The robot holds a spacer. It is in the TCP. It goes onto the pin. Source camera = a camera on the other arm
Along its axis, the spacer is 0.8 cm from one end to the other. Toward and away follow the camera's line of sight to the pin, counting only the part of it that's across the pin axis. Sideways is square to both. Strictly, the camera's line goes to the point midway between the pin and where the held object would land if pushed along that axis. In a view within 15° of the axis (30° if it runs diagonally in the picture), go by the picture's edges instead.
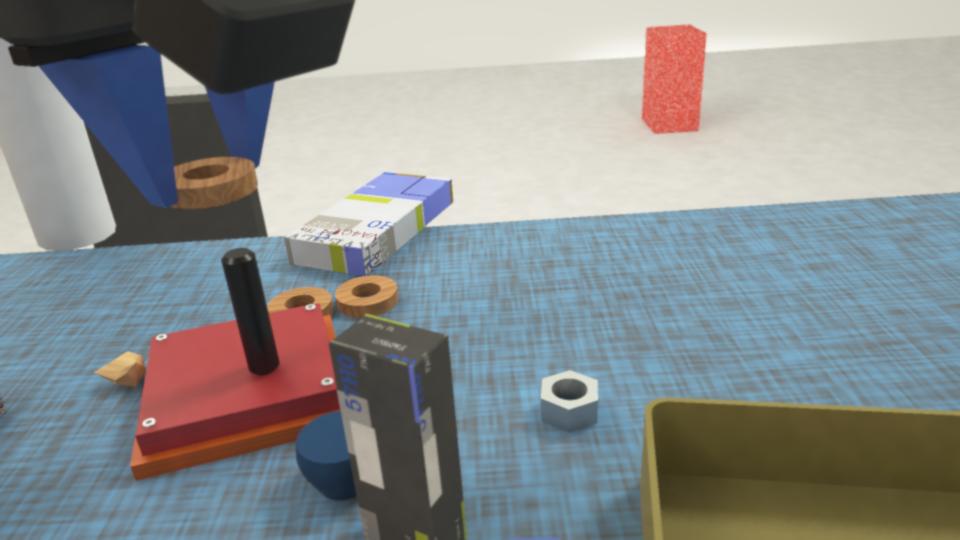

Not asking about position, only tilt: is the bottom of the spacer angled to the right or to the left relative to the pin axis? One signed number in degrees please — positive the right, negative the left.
0
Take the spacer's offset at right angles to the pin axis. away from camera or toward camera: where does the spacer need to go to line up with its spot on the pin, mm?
away from camera, 9.4 mm
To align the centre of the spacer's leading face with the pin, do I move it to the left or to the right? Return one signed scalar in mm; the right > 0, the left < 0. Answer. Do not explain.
+4.4
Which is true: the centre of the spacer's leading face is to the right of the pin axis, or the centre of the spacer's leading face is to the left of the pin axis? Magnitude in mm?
4.4 mm left
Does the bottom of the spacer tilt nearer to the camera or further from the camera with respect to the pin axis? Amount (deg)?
0°
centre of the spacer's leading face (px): (211, 191)
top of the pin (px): (237, 252)
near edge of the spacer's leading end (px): (214, 206)
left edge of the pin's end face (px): (224, 255)
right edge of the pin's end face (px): (249, 250)
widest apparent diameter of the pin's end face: 26 px
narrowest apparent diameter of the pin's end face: 10 px
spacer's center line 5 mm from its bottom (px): (208, 180)
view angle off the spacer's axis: 72°
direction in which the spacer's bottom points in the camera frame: [0.06, 0.89, 0.46]
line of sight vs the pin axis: 67°
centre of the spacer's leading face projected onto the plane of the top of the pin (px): (228, 263)
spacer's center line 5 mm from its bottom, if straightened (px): (208, 180)
